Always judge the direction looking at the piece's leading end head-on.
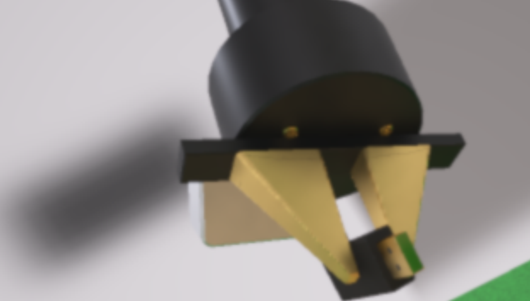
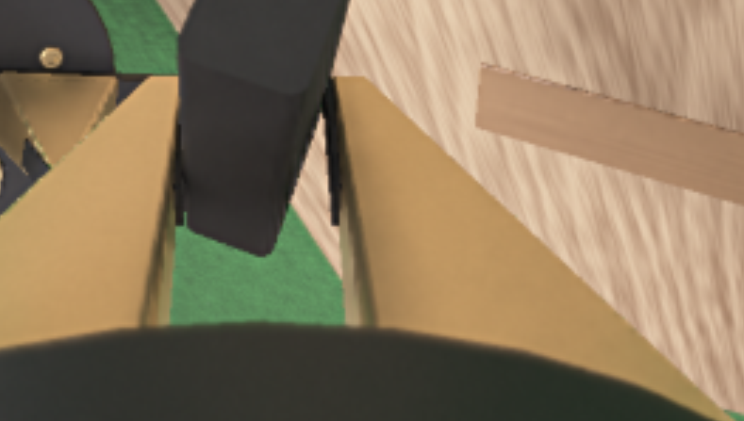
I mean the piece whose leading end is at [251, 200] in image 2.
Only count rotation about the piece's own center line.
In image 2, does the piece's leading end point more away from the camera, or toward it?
away
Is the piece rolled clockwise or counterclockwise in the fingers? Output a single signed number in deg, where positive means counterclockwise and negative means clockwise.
+20
